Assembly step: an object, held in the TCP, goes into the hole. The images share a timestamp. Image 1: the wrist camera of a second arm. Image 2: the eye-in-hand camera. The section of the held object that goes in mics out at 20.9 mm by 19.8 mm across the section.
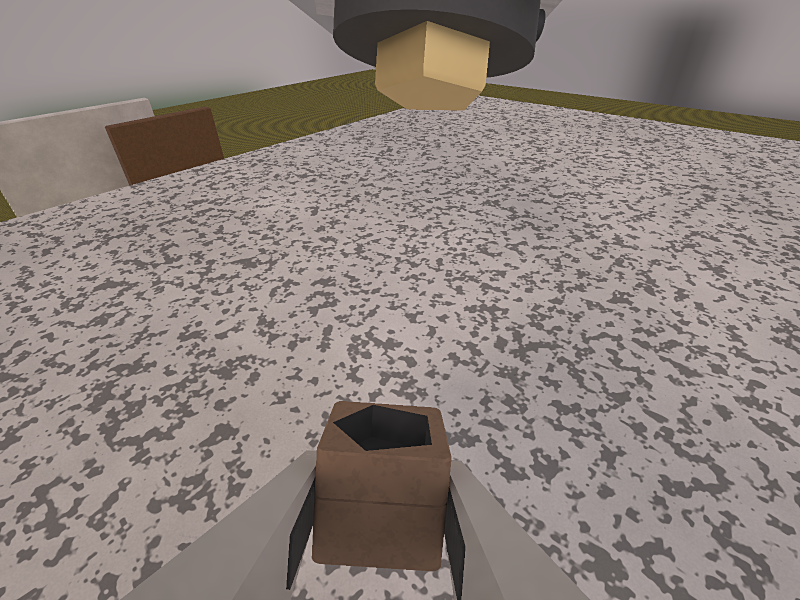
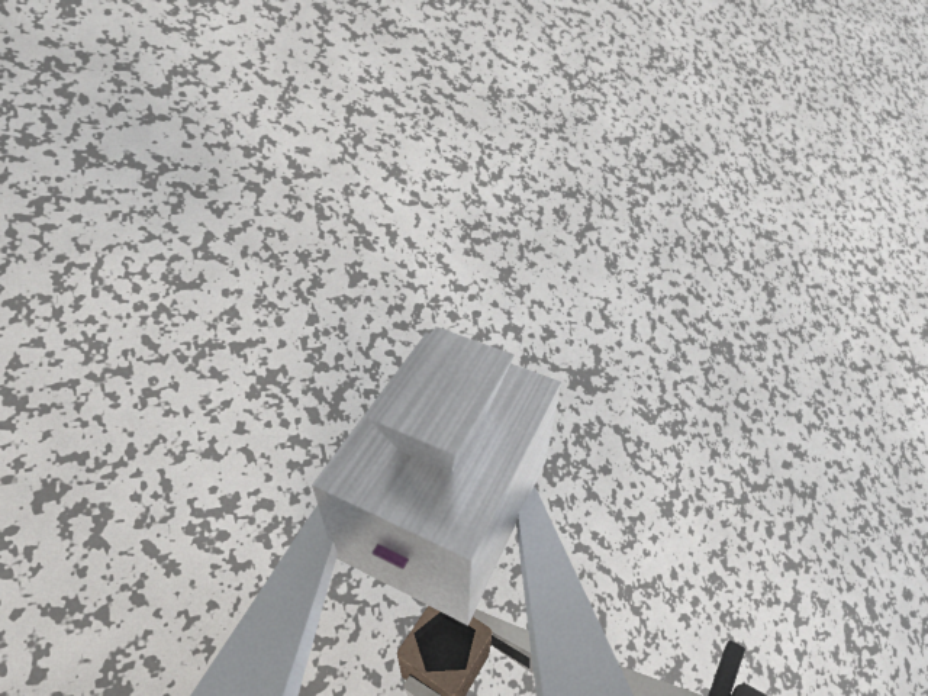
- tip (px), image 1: (430, 96)
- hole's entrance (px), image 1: (386, 426)
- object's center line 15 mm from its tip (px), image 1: (437, 13)
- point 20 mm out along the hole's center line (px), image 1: (392, 336)
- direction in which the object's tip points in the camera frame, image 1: [-0.07, 0.99, 0.15]
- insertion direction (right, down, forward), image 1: [-0.07, 0.99, 0.15]
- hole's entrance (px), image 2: (445, 642)
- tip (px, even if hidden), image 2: (447, 542)
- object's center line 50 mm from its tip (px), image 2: (445, 437)
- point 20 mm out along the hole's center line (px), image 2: (444, 621)
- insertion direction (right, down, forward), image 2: [-0.01, 0.69, 0.73]
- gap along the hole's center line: 68 mm
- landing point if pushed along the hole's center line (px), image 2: (448, 630)
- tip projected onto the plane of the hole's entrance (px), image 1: (404, 424)
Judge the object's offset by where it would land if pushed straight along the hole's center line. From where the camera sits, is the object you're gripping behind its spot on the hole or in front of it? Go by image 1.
Behind
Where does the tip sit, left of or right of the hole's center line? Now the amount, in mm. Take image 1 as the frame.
right, 4 mm
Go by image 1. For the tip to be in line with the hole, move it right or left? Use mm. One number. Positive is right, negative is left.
-4
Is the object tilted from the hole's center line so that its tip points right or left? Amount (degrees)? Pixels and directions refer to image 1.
0°
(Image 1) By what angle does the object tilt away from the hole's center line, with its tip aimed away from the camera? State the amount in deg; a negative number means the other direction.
0
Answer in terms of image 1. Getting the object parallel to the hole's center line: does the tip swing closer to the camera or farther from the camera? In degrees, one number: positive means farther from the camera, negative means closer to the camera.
0
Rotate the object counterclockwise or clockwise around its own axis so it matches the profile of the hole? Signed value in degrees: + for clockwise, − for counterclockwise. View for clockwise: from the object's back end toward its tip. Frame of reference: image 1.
7
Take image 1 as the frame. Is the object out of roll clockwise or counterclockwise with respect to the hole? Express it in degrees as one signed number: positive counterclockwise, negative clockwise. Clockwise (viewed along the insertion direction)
7
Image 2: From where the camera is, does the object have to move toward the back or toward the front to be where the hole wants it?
front
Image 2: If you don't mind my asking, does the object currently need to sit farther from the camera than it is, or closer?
closer
